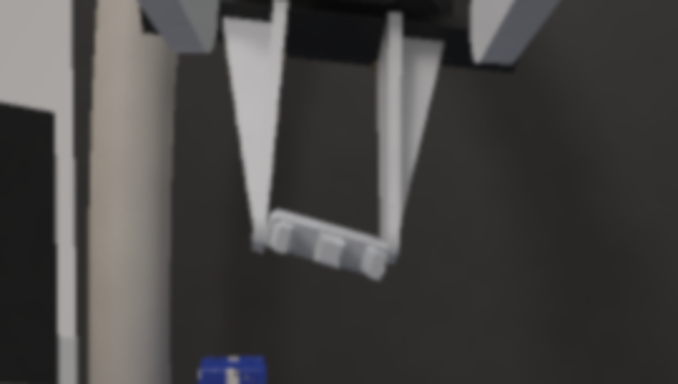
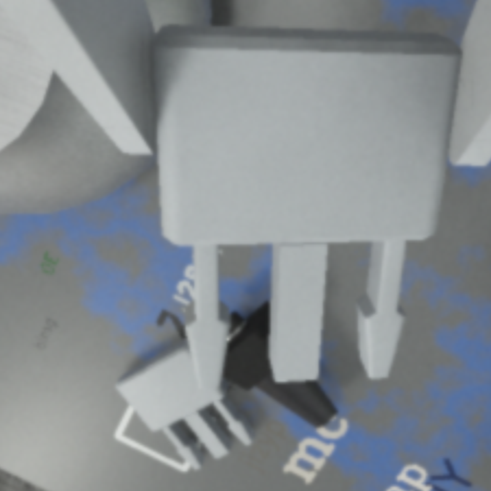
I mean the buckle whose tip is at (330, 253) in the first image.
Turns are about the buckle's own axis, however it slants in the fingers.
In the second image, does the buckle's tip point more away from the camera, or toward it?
Away

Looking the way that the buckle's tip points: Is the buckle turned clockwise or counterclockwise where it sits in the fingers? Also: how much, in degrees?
Counterclockwise, 10.7 degrees

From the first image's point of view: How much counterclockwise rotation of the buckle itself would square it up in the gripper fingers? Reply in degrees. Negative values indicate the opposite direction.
10.7
